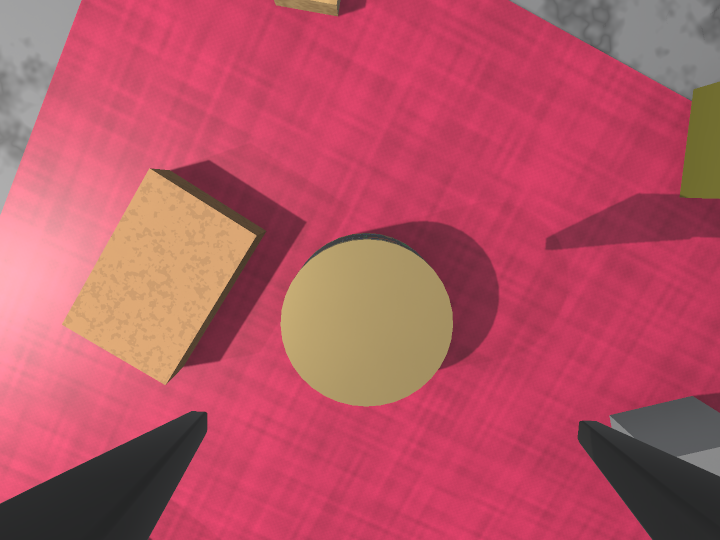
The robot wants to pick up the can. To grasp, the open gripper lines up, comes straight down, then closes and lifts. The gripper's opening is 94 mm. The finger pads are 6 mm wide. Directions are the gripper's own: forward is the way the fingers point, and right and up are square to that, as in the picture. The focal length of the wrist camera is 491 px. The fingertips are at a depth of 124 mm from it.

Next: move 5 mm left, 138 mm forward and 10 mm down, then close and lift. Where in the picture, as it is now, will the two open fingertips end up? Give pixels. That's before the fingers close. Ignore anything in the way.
(277, 317) and (453, 321)

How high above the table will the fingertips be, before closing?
15 mm

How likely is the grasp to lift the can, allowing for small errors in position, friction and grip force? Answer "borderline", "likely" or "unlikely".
likely

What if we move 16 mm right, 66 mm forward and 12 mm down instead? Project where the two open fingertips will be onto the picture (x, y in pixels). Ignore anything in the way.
(302, 372) and (542, 378)

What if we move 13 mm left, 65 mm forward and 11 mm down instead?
(227, 369) and (469, 375)

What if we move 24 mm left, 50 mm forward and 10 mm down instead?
(183, 379) and (447, 386)

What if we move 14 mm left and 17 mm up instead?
(149, 355) and (529, 365)

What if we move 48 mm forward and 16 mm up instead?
(248, 312) and (521, 319)

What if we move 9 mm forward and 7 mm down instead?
(218, 430) and (561, 438)
